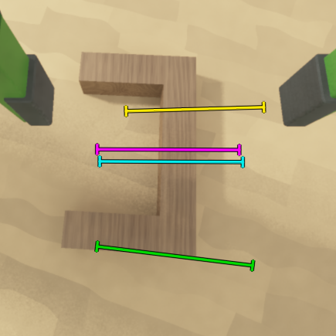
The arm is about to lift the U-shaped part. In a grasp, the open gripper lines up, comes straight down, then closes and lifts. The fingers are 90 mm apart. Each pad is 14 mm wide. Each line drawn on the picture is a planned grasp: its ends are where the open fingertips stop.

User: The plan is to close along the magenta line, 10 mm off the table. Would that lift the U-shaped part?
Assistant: Yes.
